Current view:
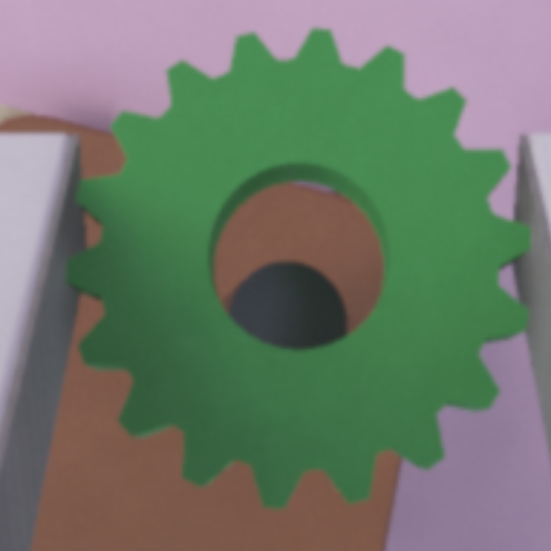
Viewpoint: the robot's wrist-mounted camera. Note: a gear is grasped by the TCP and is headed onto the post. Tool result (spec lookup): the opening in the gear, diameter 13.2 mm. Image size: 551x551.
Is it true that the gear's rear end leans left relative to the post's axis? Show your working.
Leading end at (299, 267)
10 mm back along its center line: (299, 251)
If it were straight, that would be at (322, 249)
The difference has a component of 23.2 px left
At about 13.8 px/mm, that's 23.2 / 13.8 = 1.7 mm
Its rear end leans asin(1.7 / 10) = 10° that way, so its leading end points right
=> yes
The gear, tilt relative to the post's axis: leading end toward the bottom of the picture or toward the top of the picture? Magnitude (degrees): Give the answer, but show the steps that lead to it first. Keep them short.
Leading end at (299, 267)
10 mm back along its center line: (299, 251)
If it were straight, that would be at (322, 249)
The difference has a component of 2.4 px toward the bottom of the picture
At about 14.39 px/mm, that's 2.4 / 14.39 = 0.2 mm
Its rear end leans asin(0.2 / 10) = 1° that way, so its leading end points toward the top of the picture
=> up, 1°
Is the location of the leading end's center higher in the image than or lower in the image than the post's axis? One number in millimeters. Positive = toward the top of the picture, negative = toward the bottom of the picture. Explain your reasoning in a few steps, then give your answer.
Leading end at (299, 267), post at (288, 323)
Gap along the axis ≈ 12.1 mm
Pushed straight on, it lands at (275, 285)
Its miss has a component of 37.3 px toward the top of the picture
Scale that way ≈ 12.29 px/mm
Offset = 37.3 / 12.29 = 3.0 mm
=> 3.0
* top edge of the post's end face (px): (288, 260)
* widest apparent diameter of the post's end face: 128 px
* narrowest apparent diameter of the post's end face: 120 px
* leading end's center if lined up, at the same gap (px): (313, 308)
